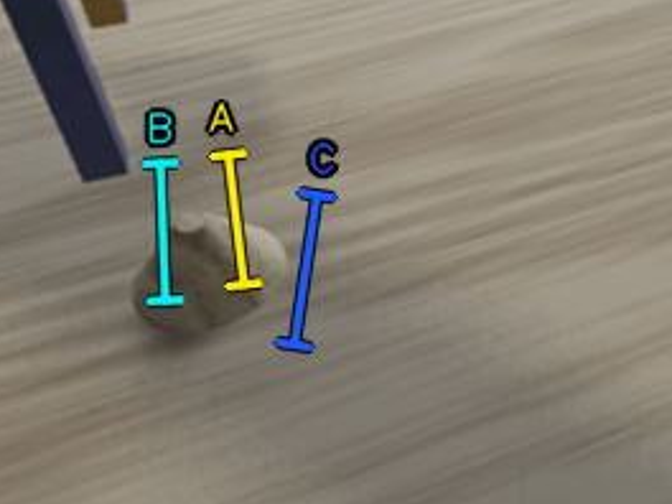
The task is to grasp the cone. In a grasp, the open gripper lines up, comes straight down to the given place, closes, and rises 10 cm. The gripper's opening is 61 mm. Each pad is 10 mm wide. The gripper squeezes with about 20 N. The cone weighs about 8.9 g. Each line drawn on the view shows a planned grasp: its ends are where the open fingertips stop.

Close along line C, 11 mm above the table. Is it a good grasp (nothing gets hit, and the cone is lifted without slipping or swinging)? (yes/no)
no
